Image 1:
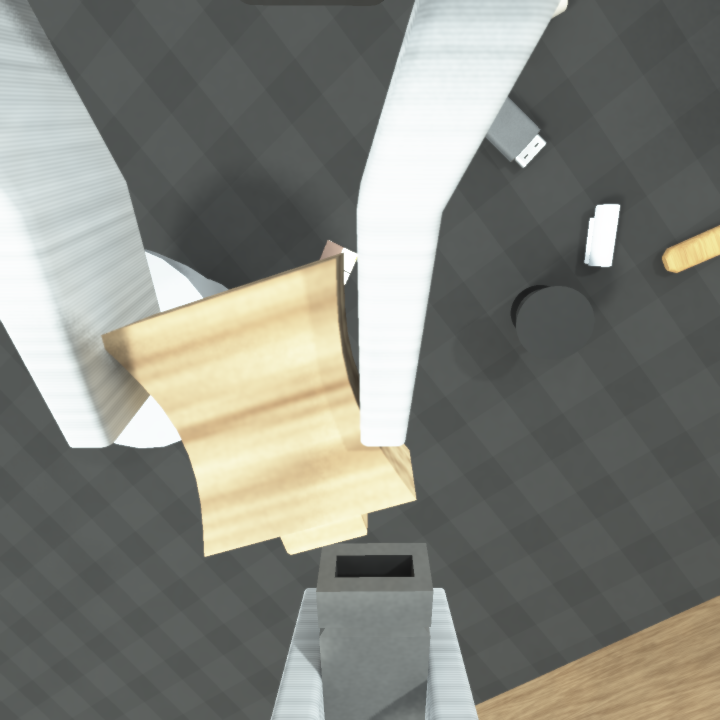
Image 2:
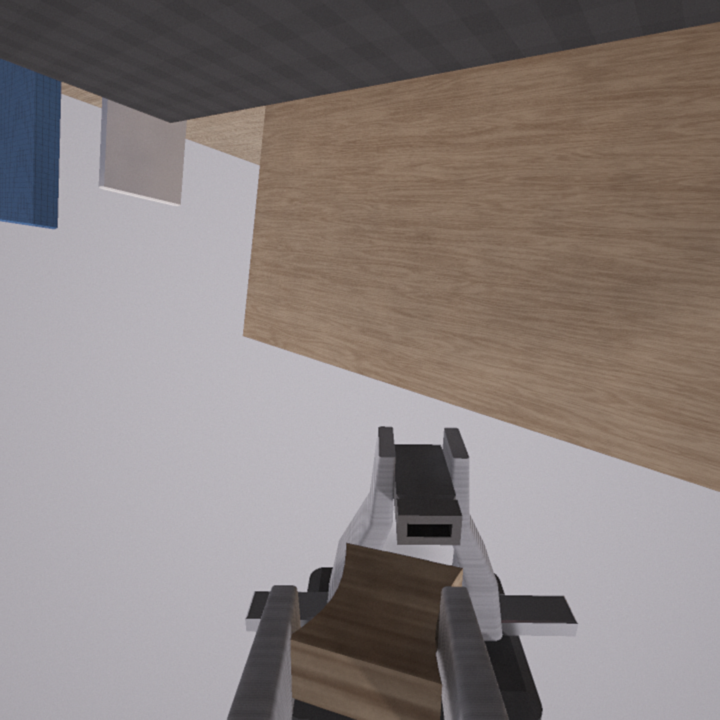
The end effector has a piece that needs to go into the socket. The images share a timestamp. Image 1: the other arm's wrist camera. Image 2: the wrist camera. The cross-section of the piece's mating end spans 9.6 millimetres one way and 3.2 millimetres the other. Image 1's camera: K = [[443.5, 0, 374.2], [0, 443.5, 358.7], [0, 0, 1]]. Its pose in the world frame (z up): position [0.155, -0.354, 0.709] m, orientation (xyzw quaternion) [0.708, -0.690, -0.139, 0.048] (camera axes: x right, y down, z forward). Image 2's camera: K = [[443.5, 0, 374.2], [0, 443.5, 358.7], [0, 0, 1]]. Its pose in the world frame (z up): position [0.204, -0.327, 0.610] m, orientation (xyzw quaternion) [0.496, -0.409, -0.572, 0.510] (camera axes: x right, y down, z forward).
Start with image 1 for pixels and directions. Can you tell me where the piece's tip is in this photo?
(329, 535)
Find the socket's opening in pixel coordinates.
(374, 565)
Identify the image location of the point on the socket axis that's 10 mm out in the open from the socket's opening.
(374, 502)
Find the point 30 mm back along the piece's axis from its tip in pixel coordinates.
(229, 291)
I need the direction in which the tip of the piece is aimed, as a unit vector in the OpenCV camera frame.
[0.30, 0.91, 0.27]
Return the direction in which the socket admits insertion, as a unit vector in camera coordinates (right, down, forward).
[0.00, 0.93, 0.37]
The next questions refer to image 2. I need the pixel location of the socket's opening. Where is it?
(429, 530)
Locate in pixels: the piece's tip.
(407, 562)
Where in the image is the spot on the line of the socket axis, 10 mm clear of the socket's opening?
(435, 563)
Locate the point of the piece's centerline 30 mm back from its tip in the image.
(359, 690)
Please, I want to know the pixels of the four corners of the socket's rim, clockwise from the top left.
(407, 523), (452, 524), (451, 537), (406, 537)
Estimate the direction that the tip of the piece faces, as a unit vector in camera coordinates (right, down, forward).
[0.30, -0.18, 0.94]
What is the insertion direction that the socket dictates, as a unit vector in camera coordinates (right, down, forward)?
[0.00, -0.29, 0.96]
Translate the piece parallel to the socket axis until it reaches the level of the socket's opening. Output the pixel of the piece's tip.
(405, 538)
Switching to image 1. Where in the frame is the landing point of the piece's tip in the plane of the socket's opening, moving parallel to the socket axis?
(331, 580)
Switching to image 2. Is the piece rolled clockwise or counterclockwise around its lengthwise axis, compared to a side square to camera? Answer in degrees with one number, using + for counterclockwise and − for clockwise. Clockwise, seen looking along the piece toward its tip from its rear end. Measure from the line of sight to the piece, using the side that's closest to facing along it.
15.4
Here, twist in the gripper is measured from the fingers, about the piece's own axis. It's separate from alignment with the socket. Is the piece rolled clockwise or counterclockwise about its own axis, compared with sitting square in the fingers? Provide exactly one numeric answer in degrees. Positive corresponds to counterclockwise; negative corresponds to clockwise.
-0.9
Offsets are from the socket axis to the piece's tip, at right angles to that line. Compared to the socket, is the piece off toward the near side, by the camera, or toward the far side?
Toward the far side, 1.4 mm.
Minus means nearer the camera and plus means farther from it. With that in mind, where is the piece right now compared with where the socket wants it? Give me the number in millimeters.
+1.4 mm
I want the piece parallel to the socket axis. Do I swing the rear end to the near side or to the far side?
far side
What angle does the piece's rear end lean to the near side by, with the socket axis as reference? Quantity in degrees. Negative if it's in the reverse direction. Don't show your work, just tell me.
8.4
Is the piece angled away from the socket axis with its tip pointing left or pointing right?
right
